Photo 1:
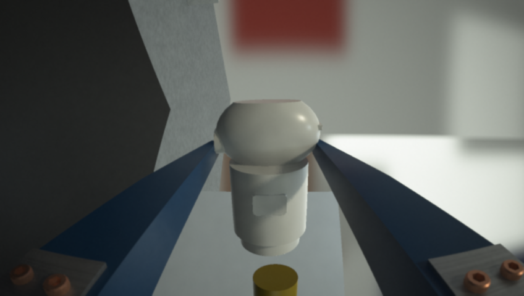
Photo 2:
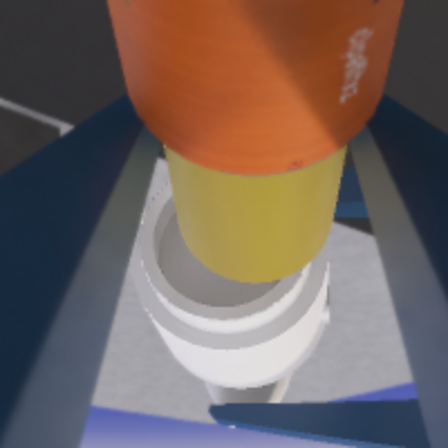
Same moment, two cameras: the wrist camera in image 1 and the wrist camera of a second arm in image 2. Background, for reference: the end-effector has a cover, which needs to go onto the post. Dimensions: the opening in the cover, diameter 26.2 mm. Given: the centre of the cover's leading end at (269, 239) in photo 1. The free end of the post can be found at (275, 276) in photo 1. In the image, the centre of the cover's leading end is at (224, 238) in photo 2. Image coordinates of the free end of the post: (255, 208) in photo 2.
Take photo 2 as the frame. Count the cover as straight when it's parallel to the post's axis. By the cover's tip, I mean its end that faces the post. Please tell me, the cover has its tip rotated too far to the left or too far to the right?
Too far to the left.
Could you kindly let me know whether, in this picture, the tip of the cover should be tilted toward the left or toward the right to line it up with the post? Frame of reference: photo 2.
The tip should be tilted toward the right.
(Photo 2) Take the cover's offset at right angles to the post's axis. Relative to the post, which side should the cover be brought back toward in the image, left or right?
Right
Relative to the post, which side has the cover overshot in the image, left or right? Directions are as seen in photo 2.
Left
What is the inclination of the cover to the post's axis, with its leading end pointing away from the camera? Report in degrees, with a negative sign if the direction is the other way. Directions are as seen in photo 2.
0
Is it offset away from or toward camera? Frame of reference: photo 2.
Away
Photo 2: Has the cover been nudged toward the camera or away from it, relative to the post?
Away from it
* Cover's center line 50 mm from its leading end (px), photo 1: (268, 150)
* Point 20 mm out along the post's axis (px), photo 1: (275, 247)
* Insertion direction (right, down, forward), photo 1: [0.01, 0.98, 0.22]
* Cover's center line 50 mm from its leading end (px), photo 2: (244, 311)
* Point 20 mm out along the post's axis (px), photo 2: (255, 250)
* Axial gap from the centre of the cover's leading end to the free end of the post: 21.8 mm
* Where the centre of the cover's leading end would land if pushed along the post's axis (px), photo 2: (220, 191)
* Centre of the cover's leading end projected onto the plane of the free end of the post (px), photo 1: (269, 270)
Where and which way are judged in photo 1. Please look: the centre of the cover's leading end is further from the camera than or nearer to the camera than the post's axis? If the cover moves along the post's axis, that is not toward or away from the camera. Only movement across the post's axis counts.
Further
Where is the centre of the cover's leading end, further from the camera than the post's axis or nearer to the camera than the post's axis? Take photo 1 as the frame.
Further
